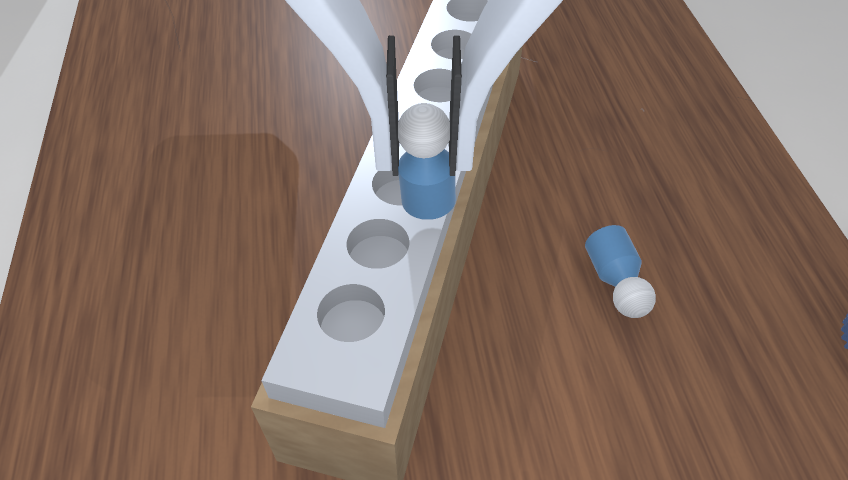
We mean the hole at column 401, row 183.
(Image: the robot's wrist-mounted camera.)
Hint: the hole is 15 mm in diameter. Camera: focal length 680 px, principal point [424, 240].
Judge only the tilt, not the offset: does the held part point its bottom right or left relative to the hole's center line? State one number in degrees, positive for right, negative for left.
3
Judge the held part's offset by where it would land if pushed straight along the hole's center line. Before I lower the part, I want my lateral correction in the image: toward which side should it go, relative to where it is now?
The left.
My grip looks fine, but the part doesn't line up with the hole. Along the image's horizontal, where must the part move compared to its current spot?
To the left of it.
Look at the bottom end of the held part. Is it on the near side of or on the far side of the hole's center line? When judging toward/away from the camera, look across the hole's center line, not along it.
near side
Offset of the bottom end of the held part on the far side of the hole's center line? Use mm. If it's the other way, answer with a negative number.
-11.0
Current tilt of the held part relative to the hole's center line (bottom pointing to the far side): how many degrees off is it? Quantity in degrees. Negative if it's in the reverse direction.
-2
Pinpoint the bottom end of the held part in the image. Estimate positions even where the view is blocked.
[428, 200]
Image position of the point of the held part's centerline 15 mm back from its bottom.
[425, 154]
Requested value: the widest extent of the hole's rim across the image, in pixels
58 px
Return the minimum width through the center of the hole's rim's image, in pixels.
43 px
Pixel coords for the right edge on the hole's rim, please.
[430, 182]
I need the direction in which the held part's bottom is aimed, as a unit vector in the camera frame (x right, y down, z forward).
[0.05, 0.64, 0.77]
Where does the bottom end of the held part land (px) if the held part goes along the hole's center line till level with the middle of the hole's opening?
[428, 215]
